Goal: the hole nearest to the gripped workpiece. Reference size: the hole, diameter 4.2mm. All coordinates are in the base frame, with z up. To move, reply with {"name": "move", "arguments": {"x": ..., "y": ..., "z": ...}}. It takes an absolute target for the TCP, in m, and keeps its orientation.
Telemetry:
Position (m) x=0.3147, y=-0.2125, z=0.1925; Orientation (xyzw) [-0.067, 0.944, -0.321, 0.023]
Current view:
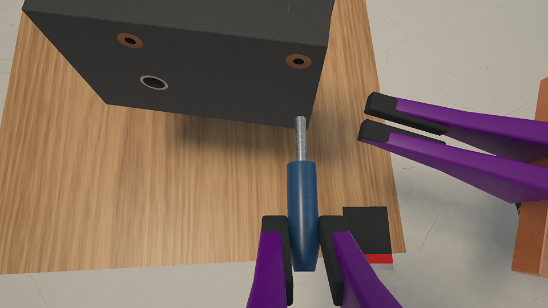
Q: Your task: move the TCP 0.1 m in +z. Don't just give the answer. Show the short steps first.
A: Now at x=0.3147, y=-0.2125, z=0.1925
Move by x=0.0000, y=0.0000, z=0.1000
x: 0.3147 + 0.0000 = 0.3147
y: -0.2125 + 0.0000 = -0.2125
z: 0.1925 + 0.1000 = 0.2925
=> {"name": "move", "arguments": {"x": 0.3147, "y": -0.2125, "z": 0.2925}}
